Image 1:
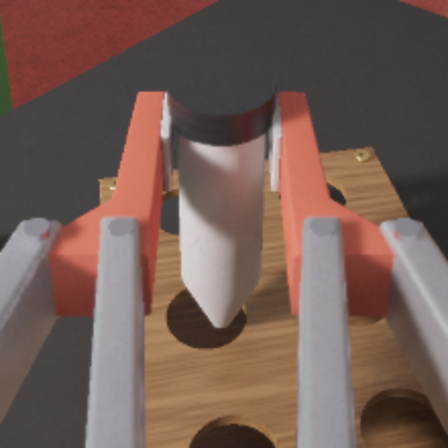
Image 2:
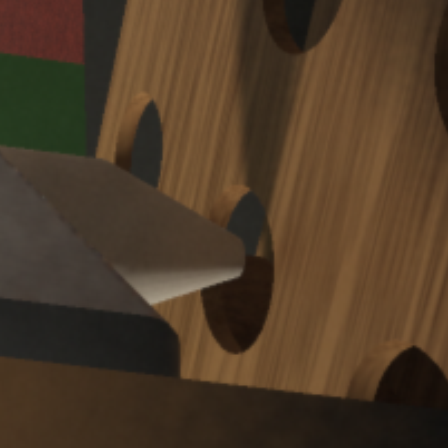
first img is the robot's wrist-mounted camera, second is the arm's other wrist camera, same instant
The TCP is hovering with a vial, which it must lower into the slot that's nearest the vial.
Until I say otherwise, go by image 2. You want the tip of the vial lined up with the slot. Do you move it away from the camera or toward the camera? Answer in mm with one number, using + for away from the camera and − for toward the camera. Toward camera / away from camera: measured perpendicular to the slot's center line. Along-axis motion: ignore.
5.2
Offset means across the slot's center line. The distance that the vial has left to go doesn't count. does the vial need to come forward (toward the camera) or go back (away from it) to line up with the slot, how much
back, 5.2 mm
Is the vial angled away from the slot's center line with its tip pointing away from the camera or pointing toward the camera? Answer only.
Away
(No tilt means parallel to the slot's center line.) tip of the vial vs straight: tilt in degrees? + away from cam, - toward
+2°
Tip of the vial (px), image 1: (221, 319)
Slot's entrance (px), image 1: (206, 315)
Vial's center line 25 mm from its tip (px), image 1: (221, 249)
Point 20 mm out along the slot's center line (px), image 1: (205, 258)
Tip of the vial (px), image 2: (235, 256)
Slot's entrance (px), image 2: (234, 267)
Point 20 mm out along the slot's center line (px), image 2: (84, 246)
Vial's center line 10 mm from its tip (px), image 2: (159, 247)
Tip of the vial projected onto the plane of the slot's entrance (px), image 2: (253, 259)
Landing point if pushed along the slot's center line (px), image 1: (221, 326)
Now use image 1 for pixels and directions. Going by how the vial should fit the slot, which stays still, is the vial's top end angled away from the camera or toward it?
The top end is angled 2 degrees toward the camera.
